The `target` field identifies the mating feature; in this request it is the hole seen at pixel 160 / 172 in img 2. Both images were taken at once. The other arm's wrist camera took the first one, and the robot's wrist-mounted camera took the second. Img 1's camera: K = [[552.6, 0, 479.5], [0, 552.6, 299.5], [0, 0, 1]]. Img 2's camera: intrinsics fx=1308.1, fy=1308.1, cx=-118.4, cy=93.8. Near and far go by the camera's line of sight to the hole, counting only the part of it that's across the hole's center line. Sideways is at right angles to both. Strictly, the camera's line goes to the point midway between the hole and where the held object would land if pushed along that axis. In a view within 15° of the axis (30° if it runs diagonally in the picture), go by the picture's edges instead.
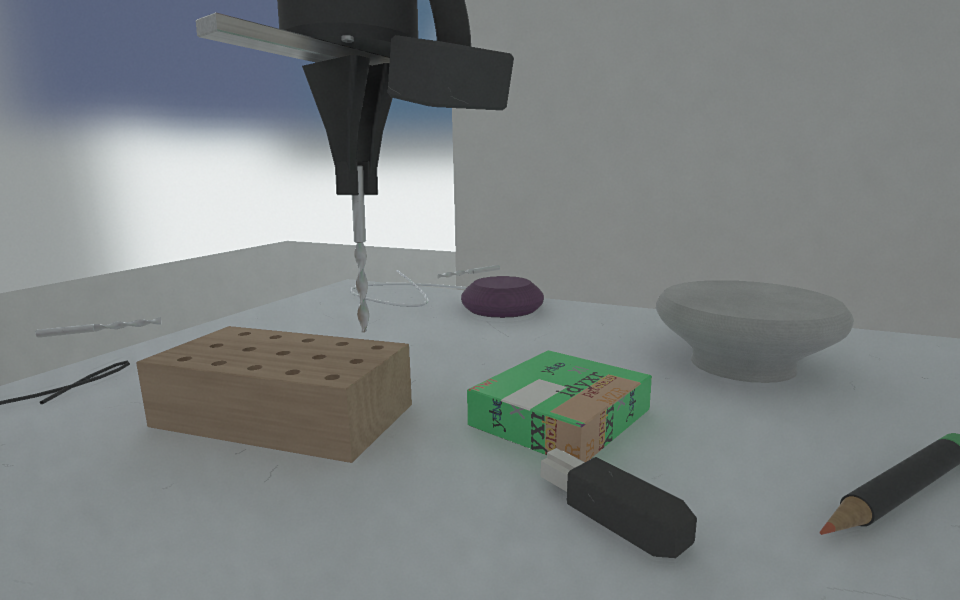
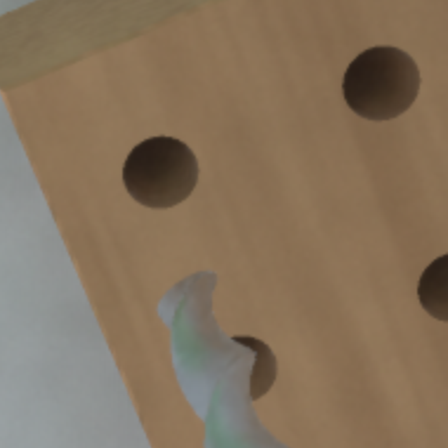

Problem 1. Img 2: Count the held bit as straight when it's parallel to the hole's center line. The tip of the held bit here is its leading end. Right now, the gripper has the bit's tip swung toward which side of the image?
Right
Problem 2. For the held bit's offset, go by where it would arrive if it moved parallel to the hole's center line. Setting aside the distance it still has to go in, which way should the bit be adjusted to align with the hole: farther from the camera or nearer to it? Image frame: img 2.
Nearer
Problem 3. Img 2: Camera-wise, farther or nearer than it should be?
Farther
